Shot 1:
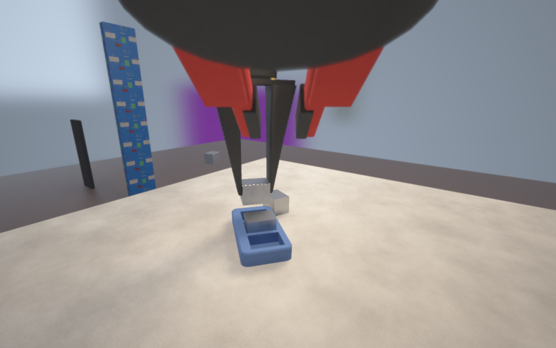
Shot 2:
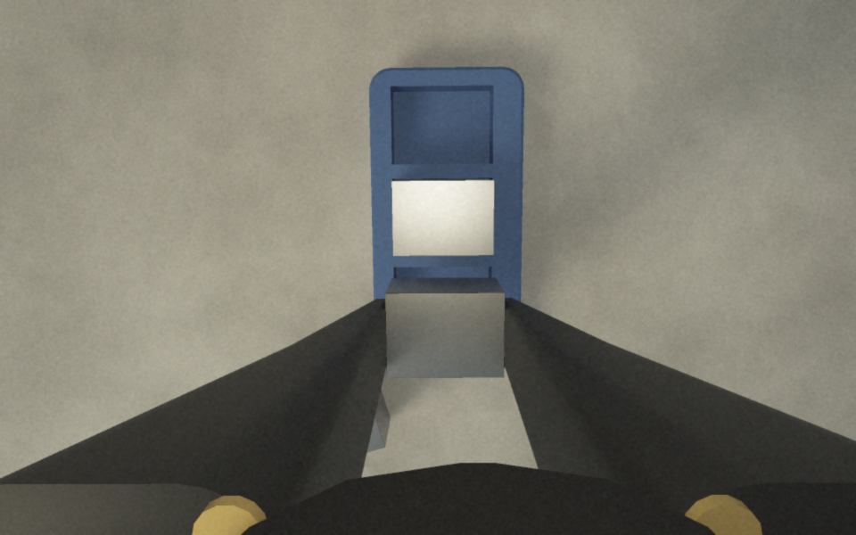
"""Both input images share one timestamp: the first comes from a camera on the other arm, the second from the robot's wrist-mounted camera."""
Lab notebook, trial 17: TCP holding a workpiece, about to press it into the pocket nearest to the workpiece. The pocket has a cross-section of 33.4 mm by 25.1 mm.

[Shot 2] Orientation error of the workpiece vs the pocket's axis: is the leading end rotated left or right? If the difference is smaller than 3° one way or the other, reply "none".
none
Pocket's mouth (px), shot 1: (255,214)
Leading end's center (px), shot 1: (254,200)
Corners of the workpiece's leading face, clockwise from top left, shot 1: (240,198), (265,195), (270,203), (243,205)
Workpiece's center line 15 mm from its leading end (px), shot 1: (254,188)
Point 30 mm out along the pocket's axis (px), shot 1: (254,191)
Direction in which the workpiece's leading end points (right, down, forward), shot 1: [-0.02, 0.96, 0.29]
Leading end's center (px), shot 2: (443,315)
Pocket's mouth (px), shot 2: (442,303)
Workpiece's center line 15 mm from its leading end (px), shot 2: (444,327)
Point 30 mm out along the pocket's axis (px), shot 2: (444,324)
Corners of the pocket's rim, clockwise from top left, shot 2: (393,267), (491,266), (491,338), (394,338)
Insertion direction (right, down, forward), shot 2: [0.01, -0.15, 0.99]
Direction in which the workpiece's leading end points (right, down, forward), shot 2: [0.01, -0.15, 0.99]
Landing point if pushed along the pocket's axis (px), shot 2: (442,302)
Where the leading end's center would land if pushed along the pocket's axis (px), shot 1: (255,214)
